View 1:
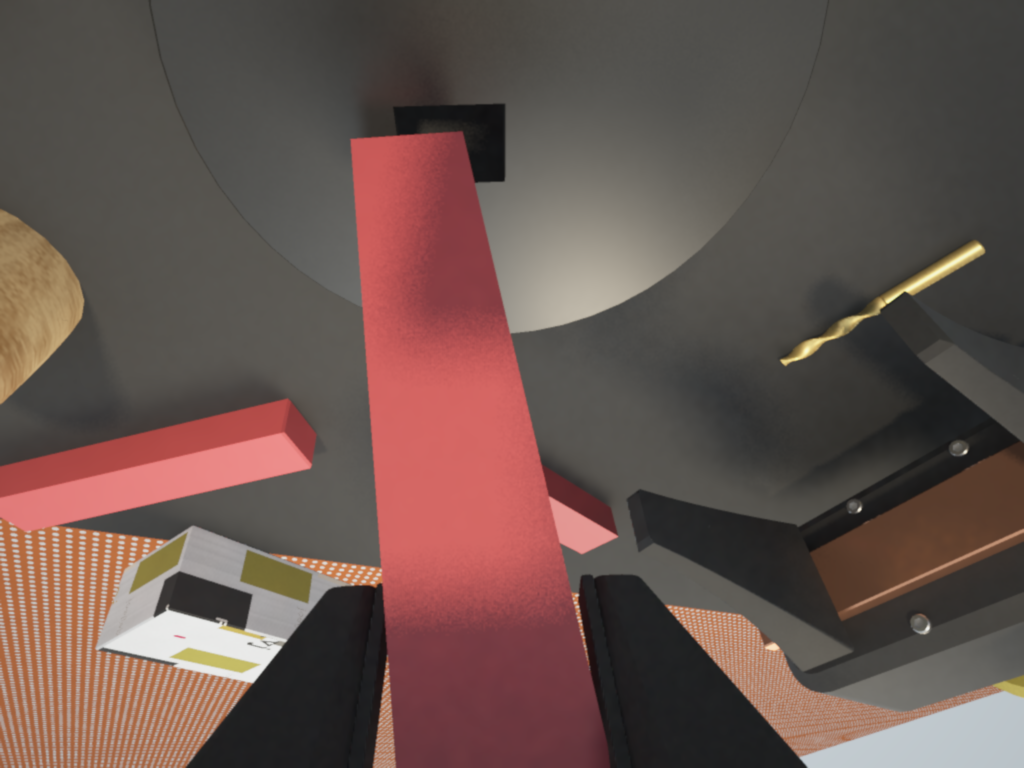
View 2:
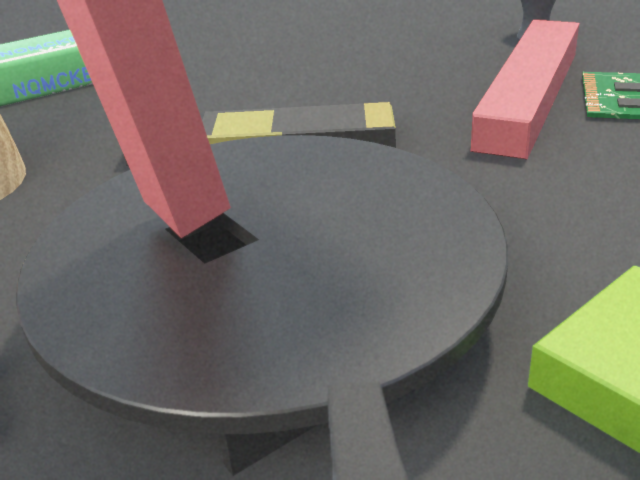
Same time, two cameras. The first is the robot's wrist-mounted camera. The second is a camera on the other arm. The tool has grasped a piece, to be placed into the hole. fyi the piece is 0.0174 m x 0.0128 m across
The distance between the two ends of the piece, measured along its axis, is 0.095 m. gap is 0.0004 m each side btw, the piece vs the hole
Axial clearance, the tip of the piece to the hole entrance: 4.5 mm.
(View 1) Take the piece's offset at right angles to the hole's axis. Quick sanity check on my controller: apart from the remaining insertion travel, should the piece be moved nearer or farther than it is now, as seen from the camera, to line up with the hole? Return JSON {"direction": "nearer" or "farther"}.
{"direction": "nearer"}
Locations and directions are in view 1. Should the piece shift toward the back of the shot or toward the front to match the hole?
Toward the front
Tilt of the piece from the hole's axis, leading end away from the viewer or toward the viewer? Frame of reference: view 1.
Toward
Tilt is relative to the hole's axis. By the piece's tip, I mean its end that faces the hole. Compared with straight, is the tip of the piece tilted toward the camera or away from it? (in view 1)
The tip is tilted 11.1° toward the camera.
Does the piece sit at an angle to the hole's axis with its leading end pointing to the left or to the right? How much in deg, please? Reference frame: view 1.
5.8 deg left
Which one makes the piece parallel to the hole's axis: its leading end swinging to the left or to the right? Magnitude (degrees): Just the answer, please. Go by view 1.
5.8 deg right
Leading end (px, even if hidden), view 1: [410, 167]
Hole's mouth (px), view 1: [452, 146]
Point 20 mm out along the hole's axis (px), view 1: [457, 206]
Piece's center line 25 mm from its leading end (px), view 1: [427, 278]
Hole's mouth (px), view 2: [211, 234]
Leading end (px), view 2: [187, 206]
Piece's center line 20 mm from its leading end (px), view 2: [159, 134]
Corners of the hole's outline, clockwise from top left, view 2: [164, 228], [216, 207], [259, 239], [204, 263]
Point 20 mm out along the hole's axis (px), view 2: [197, 152]
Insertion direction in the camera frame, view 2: [0.06, 0.83, 0.55]
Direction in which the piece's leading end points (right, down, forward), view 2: [0.16, 0.71, 0.69]
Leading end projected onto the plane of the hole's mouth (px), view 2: [190, 223]
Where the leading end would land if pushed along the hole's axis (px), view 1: [411, 155]
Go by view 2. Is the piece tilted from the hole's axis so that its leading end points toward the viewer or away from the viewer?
Away
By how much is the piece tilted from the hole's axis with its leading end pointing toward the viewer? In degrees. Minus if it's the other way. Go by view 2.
-9.4
